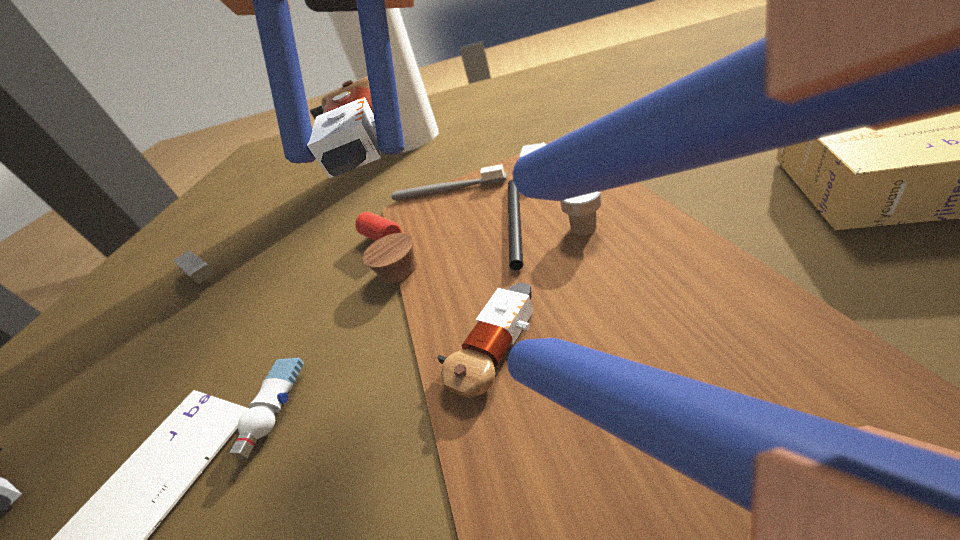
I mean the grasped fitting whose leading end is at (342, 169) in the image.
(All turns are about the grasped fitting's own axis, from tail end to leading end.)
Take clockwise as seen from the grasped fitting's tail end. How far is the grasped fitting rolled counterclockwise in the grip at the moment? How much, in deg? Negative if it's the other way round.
-17
